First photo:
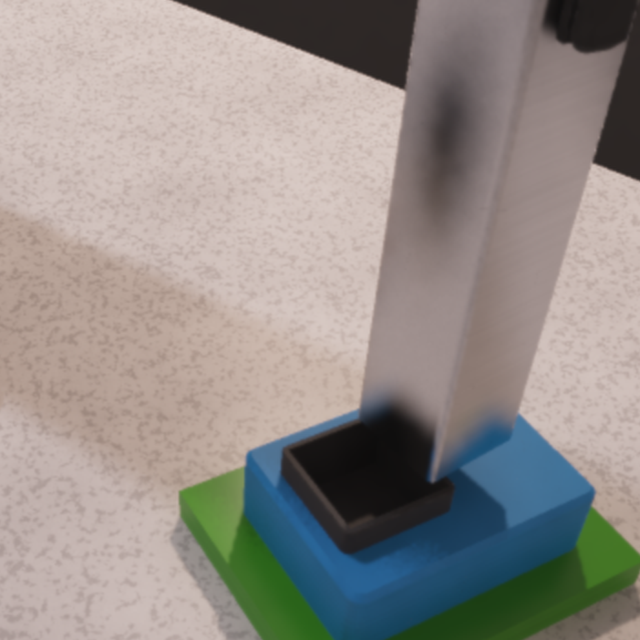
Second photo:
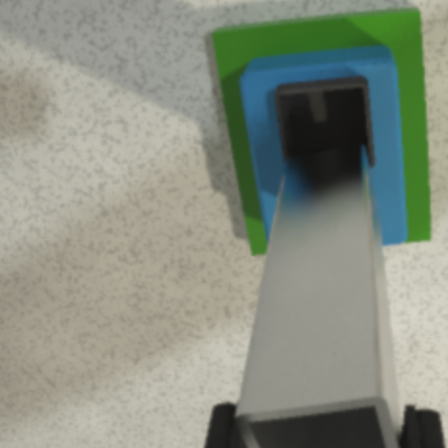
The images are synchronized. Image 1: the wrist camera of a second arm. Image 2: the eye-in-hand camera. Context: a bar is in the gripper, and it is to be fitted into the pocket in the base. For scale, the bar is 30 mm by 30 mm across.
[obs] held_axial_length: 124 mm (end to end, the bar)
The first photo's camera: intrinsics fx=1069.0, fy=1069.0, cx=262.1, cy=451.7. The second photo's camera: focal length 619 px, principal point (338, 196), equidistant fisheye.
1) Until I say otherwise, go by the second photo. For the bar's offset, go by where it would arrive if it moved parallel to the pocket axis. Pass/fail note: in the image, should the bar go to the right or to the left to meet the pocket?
To the left
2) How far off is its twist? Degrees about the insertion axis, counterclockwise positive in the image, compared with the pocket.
+6
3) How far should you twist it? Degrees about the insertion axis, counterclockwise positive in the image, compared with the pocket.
-6
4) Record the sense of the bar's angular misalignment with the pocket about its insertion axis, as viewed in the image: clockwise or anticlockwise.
anticlockwise
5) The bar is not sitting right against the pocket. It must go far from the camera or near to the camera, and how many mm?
Near to the camera, by 20.3 mm.
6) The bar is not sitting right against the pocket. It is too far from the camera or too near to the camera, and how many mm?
Too far from the camera, by 20.3 mm.
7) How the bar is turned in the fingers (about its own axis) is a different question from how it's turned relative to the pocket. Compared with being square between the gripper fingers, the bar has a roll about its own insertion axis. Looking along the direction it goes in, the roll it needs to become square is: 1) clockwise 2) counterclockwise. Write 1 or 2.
1
